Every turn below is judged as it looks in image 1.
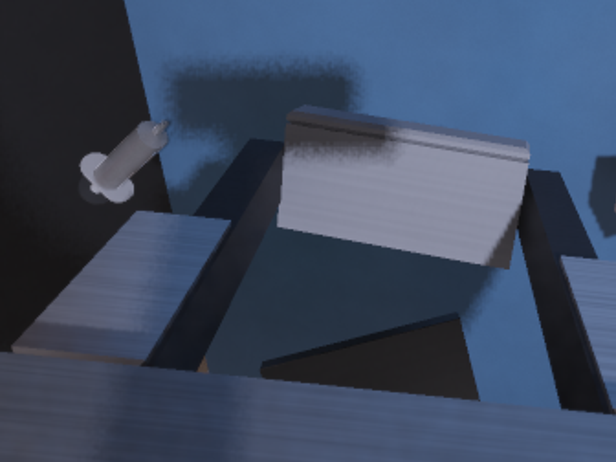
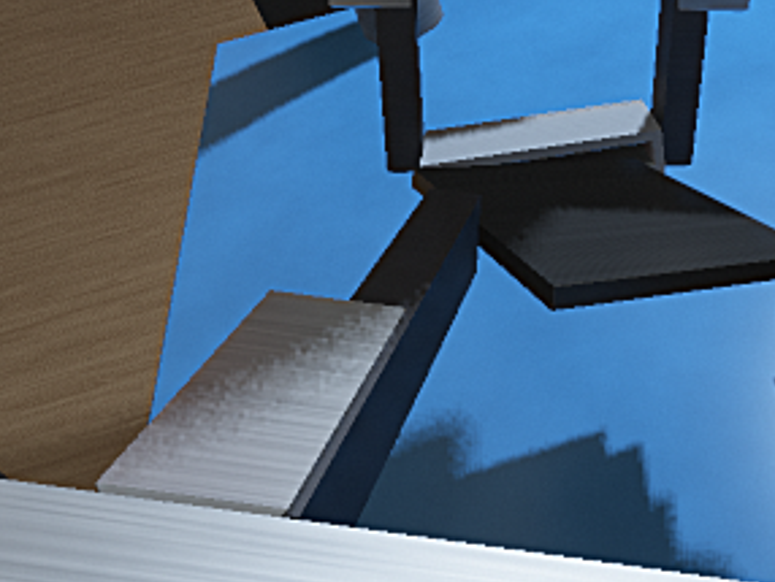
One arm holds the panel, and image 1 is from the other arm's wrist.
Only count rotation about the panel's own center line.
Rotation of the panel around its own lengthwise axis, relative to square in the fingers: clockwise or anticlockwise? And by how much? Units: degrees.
2 degrees clockwise
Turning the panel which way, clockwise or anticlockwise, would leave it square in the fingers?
Anticlockwise
